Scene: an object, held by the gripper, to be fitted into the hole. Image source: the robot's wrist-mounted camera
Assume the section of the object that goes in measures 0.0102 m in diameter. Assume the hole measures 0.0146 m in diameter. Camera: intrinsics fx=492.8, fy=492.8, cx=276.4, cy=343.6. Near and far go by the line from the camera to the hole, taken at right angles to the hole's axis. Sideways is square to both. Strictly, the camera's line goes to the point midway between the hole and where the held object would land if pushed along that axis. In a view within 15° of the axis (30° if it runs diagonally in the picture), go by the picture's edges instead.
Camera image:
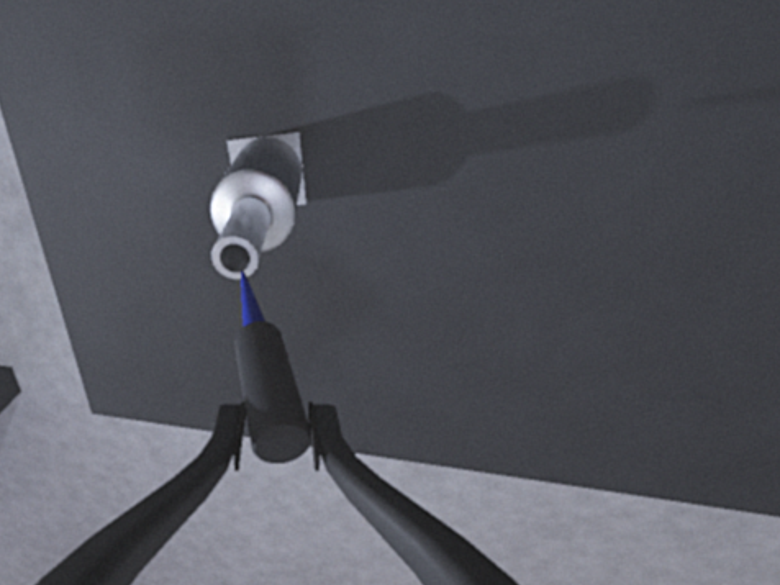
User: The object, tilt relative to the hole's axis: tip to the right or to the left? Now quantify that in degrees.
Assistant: 14 degrees left
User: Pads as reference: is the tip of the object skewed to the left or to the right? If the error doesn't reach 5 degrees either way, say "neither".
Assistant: Left
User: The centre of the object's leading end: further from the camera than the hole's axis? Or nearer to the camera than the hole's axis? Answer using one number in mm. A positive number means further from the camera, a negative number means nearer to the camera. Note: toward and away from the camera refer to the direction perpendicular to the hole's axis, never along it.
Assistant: 1
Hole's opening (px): (235,258)
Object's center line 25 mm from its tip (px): (249,301)
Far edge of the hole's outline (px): (230,271)
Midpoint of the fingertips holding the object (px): (276,408)
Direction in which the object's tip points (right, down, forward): [-0.16, -0.57, 0.81]
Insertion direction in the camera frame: [0.09, -0.56, 0.82]
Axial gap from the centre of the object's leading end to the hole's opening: 9 mm
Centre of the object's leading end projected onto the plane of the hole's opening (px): (245,264)
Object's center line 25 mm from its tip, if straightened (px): (233,301)
